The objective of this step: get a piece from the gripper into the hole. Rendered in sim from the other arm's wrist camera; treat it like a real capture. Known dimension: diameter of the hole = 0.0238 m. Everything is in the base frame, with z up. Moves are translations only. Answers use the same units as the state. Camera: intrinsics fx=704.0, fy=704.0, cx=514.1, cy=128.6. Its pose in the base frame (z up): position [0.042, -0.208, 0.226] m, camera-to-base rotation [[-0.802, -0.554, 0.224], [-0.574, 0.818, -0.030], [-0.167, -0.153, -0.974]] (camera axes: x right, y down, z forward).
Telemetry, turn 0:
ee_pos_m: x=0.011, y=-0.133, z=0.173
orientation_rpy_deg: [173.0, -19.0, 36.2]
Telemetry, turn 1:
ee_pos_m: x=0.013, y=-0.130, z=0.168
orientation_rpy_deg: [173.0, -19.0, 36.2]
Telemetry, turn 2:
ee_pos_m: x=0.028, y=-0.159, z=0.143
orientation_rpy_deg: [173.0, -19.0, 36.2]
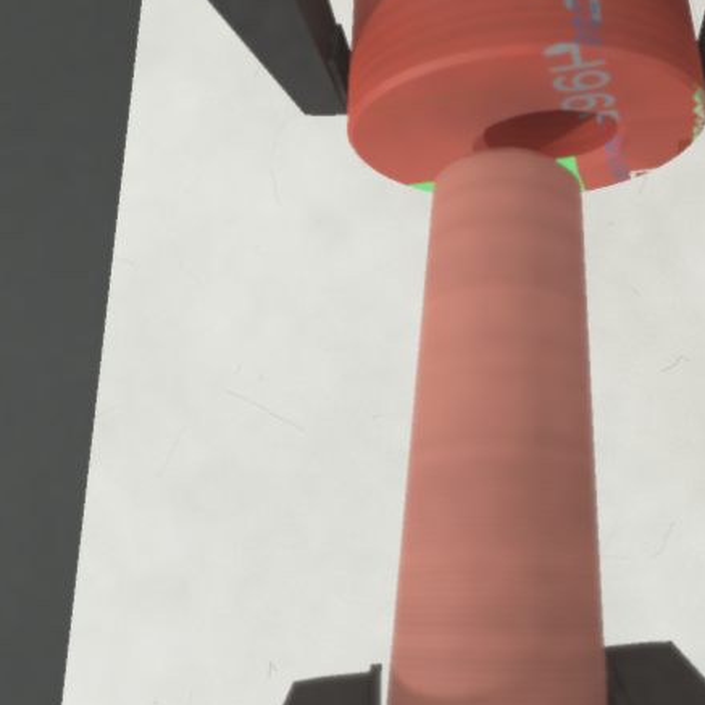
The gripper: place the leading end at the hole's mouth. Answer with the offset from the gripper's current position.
x=0.001, y=-0.009, z=-0.017
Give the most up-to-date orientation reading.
[173.0, -19.0, 36.2]
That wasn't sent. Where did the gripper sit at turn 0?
x=0.011, y=-0.133, z=0.173
